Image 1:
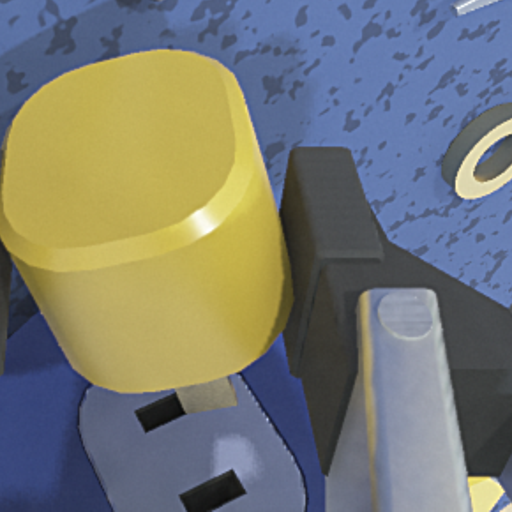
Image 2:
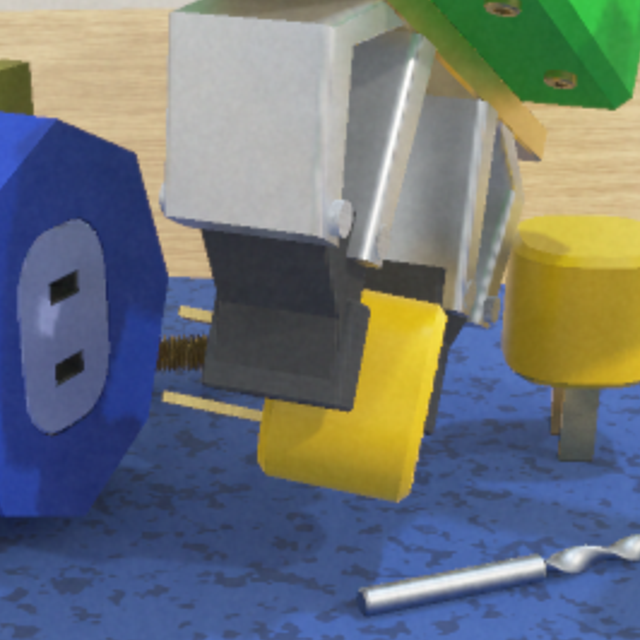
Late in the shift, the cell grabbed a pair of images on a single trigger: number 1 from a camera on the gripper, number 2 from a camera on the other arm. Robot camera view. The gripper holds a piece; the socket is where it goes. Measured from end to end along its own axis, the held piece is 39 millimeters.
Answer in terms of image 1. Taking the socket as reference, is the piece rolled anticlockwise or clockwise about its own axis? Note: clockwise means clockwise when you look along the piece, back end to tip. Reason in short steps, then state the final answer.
Across its tip, its midline runs from (182, 362) to (231, 353)
Matched to the socket, that would run from (185, 371) to (227, 344)
So it's rolled about 25° clockwise
Answer: clockwise
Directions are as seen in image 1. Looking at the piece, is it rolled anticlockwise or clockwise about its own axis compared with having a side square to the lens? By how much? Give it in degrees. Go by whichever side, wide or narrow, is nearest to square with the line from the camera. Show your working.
Across its tip, its midline runs from (182, 362) to (231, 353)
Square to the camera, that would run from (183, 368) to (229, 348)
So it's rolled about 14° clockwise
Answer: clockwise, 14°
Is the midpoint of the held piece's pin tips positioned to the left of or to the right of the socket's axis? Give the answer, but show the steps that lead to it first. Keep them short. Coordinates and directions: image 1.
Tip at (206, 358), socket at (188, 450)
Gap along the axis ≈ 19.3 mm
Pushed straight in, it lands at (196, 440)
Its miss has a component of 6.8 px to the right
Scale that way ≈ 7.46 px/mm
Offset = 6.8 / 7.46 = 0.9 mm
Answer: right
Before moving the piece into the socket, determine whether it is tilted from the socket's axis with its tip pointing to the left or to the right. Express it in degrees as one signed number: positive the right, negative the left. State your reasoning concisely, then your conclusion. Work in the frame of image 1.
Tip at (206, 358)
30 mm back along its center line: (139, 198)
If it were straight, that would be at (227, 193)
The difference has a component of 86.2 px to the left
At about 9.38 px/mm, that's 86.2 / 9.38 = 9.2 mm
Its back end leans asin(9.2 / 30) = 18° that way, so its tip points to the right
Answer: 18
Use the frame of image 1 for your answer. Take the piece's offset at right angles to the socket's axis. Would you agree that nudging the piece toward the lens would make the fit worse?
No
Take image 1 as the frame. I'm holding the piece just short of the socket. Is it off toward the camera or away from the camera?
It's off away from the camera.
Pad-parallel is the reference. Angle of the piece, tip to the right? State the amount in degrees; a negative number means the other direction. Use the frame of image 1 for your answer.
18
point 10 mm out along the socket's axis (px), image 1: (193, 410)
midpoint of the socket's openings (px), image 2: (66, 328)
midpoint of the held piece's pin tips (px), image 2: (172, 354)
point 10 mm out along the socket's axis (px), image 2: (123, 337)
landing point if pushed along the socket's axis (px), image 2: (61, 336)
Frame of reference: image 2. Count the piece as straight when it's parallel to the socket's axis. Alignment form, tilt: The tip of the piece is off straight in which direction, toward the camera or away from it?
The tip is off straight by 18° toward the camera.
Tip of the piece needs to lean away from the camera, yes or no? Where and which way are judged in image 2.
Yes
